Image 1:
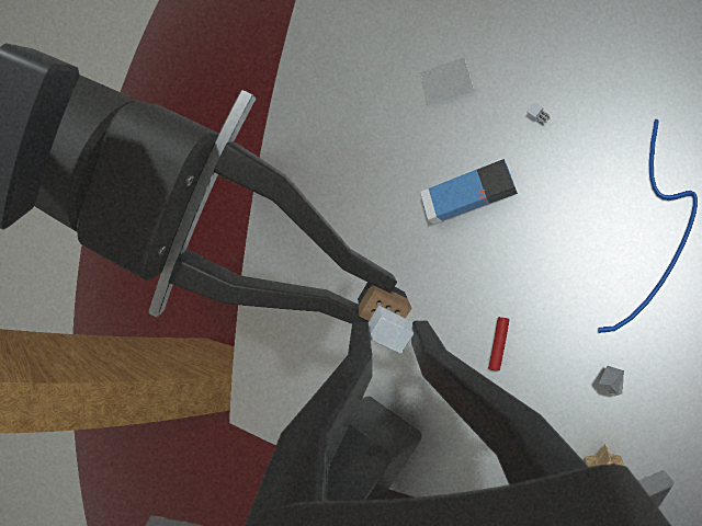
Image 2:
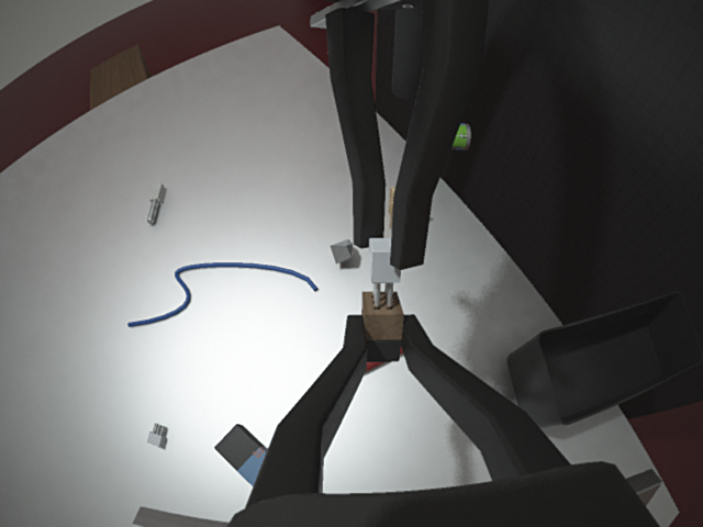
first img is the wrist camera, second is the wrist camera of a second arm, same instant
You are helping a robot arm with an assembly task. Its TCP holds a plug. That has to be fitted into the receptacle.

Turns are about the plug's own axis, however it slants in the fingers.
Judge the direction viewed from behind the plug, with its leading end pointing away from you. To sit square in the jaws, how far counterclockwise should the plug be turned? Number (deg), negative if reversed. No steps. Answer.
30

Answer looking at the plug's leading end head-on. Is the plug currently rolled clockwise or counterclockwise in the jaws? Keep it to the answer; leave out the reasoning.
Counterclockwise

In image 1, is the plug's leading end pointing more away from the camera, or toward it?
Away
